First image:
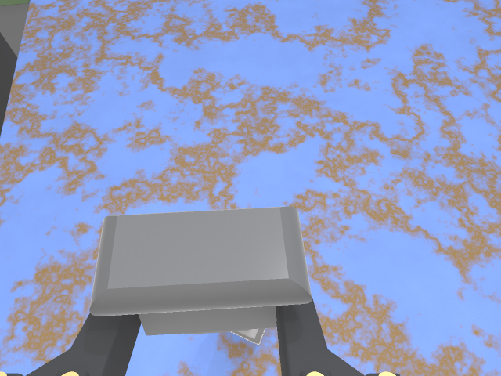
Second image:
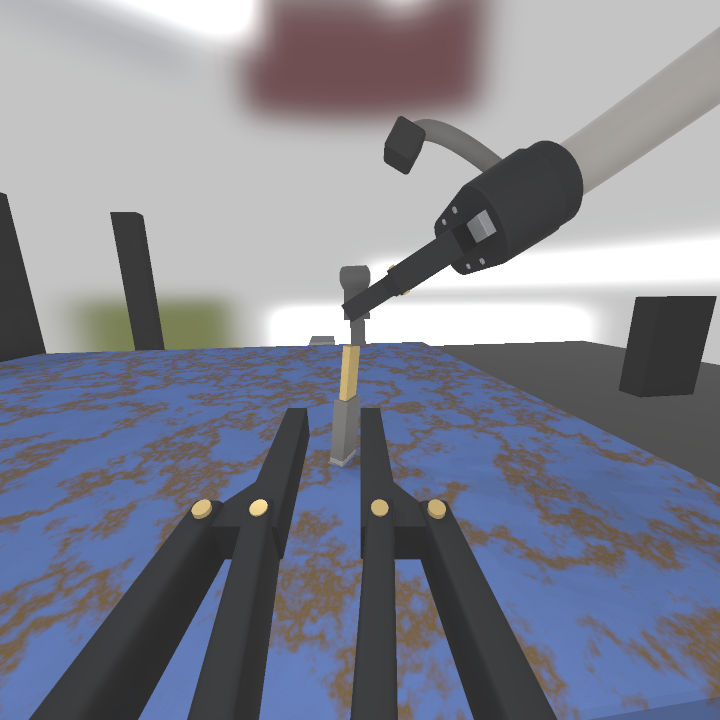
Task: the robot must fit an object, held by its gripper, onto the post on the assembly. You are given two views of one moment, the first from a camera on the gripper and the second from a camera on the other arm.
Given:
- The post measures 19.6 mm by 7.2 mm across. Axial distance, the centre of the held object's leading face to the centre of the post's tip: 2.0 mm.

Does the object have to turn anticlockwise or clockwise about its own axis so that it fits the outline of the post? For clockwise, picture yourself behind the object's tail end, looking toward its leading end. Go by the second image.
clockwise
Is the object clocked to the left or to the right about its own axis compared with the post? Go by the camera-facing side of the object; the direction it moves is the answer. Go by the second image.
right
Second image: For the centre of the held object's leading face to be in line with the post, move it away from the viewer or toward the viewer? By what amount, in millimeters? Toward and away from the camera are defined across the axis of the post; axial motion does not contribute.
3.2 mm away
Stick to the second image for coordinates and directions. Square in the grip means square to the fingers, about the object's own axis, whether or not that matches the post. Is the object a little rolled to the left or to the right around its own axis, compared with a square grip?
right
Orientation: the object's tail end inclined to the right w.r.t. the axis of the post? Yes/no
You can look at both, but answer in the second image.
no
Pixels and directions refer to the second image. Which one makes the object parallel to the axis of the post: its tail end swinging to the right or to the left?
right
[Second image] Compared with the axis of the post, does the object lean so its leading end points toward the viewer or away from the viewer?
toward
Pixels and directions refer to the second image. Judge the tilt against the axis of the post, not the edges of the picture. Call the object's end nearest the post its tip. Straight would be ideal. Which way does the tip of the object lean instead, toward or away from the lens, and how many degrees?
Toward the lens, 4°
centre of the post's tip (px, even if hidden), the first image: (224, 300)
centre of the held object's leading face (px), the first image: (216, 315)
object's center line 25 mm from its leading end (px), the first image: (211, 296)
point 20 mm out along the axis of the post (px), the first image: (217, 291)
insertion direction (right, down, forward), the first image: [0.07, 0.41, 0.91]
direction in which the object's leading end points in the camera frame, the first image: [0.00, 0.53, 0.85]
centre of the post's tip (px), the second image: (352, 344)
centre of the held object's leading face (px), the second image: (358, 343)
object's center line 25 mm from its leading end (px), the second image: (357, 315)
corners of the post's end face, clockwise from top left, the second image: (343, 345), (353, 342), (360, 343), (350, 347)
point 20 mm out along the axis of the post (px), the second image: (353, 322)
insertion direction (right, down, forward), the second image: [-0.09, 0.96, 0.26]
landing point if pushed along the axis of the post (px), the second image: (358, 346)
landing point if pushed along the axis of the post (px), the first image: (216, 316)
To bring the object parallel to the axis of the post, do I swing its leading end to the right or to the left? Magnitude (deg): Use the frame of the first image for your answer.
4° right
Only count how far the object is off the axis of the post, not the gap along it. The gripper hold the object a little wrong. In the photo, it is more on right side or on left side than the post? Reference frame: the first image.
Left side
